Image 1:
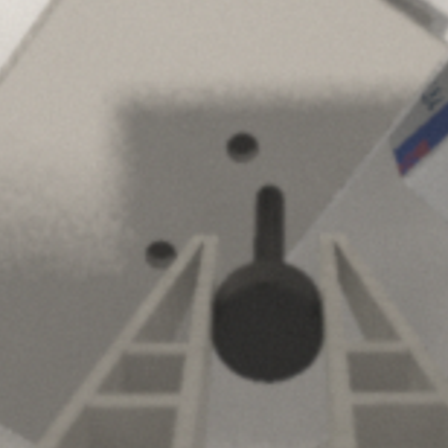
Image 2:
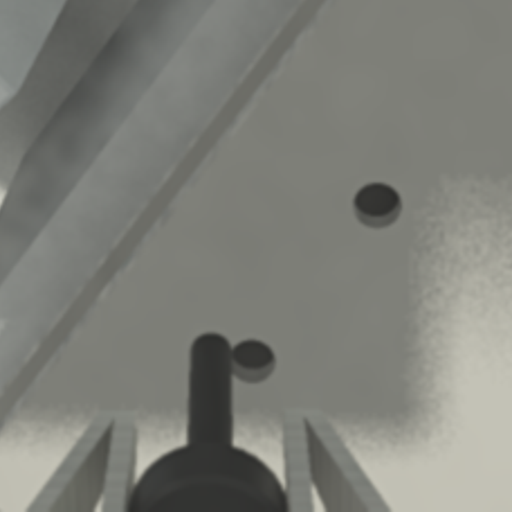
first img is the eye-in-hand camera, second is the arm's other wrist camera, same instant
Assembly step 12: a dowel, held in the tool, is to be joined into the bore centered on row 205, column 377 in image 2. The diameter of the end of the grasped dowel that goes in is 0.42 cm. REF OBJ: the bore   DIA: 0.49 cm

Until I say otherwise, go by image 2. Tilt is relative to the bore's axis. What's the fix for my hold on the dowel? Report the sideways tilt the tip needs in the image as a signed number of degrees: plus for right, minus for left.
3°
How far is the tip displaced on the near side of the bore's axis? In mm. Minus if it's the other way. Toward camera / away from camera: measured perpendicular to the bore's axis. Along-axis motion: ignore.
-13
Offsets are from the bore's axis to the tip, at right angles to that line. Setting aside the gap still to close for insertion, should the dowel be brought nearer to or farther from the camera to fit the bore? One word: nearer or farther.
nearer
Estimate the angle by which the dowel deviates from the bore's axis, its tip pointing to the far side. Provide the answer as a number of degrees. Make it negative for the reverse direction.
0
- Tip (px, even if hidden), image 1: [269, 196]
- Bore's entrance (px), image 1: [160, 255]
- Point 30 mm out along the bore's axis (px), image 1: [150, 371]
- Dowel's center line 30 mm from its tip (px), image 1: [268, 307]
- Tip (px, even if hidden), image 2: [211, 349]
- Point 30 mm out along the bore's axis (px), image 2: [389, 337]
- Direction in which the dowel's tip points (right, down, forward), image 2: [0.00, -0.24, 0.97]
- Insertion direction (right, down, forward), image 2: [0.05, -0.24, 0.97]
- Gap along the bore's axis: 7 mm
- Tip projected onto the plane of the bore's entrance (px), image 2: [215, 319]
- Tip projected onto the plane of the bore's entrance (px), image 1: [267, 175]
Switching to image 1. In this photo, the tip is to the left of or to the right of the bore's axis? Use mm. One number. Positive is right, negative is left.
16
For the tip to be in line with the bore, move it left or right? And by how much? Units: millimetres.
Left, 16 mm
